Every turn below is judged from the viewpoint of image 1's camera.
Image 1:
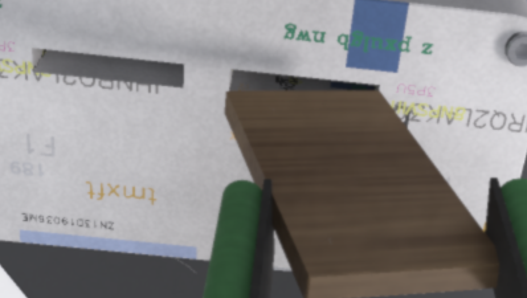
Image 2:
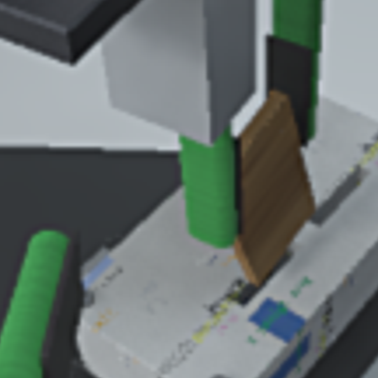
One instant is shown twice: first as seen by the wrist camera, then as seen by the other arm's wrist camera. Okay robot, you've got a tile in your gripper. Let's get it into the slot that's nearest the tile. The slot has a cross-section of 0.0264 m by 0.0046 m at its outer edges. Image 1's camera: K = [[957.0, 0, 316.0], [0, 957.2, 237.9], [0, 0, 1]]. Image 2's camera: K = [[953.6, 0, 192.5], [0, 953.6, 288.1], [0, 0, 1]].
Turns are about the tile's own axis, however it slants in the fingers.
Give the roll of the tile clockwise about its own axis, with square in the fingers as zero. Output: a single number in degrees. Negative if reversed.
8
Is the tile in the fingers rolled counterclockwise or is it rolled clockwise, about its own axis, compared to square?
Clockwise
